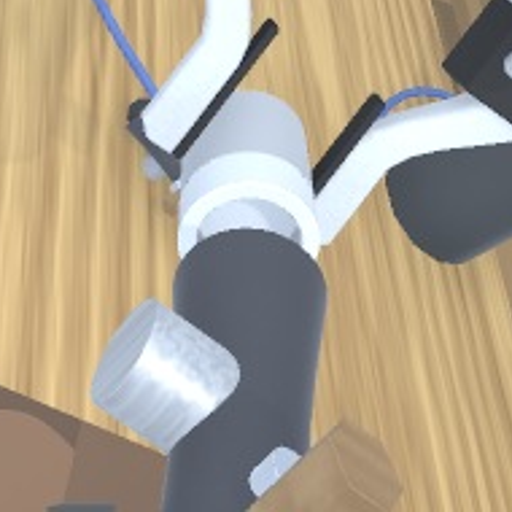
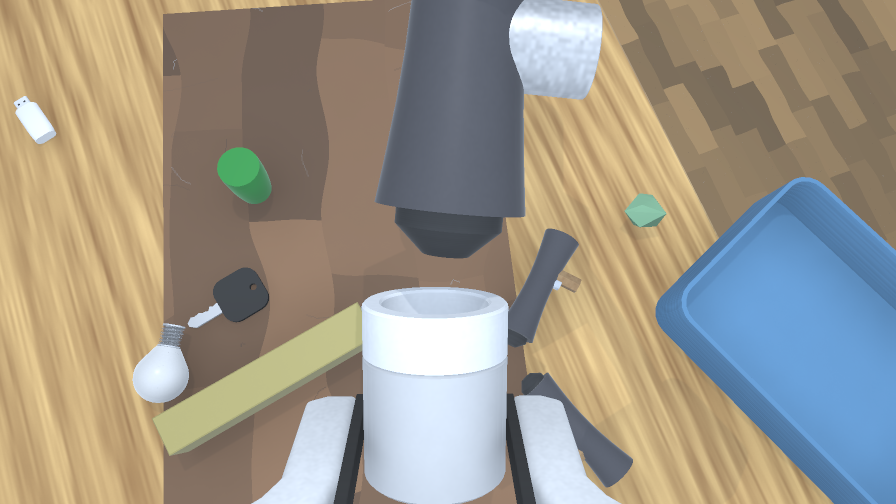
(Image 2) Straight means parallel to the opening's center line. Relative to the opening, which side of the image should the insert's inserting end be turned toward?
Right

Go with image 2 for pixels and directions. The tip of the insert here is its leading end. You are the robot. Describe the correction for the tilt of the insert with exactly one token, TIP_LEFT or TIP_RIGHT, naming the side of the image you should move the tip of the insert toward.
TIP_RIGHT

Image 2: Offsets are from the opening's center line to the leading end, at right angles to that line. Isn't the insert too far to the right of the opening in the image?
Yes

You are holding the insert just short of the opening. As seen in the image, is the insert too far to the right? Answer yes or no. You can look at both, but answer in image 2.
Yes

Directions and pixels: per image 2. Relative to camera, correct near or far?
Far
